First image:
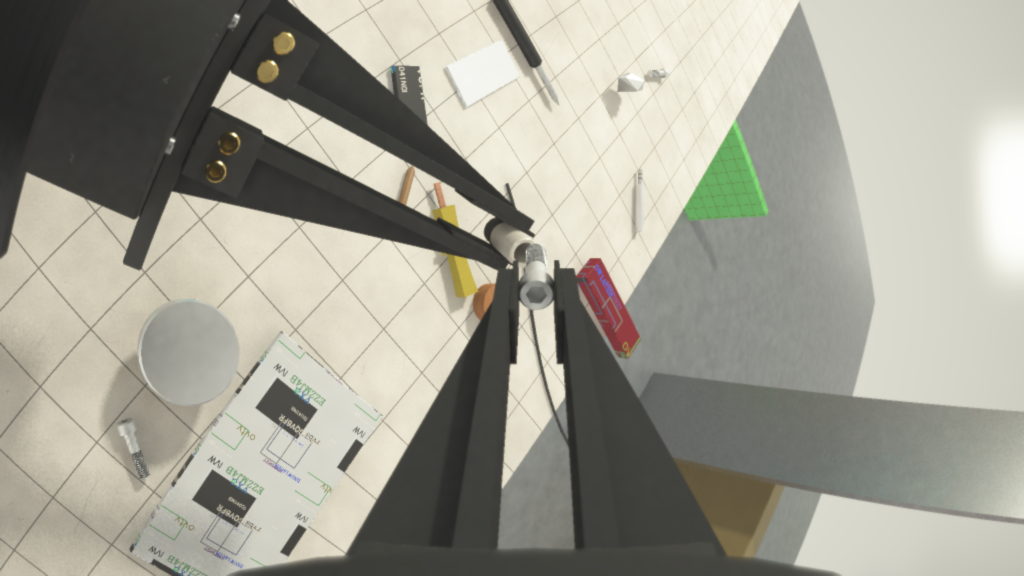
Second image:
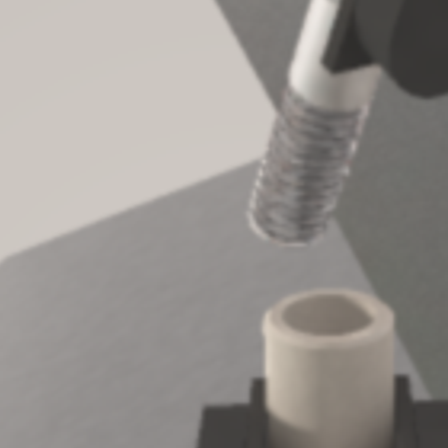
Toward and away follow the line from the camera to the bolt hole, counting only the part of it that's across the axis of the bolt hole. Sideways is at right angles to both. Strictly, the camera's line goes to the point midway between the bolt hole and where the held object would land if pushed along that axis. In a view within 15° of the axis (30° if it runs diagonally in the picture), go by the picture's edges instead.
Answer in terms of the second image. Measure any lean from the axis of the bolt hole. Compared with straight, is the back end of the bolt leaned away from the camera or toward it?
Toward the camera
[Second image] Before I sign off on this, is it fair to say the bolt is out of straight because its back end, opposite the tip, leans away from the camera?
No
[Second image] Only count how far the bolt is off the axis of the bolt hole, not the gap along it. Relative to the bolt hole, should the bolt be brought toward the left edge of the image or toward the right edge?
It should be brought toward the right edge.
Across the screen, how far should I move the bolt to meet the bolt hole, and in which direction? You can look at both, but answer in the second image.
3.0 mm to the right
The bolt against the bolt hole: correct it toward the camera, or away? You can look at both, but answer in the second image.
away
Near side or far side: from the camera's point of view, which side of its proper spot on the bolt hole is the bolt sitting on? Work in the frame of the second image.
Near side
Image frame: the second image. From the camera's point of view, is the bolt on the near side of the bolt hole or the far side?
The near side.
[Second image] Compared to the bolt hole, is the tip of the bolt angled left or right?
Left.
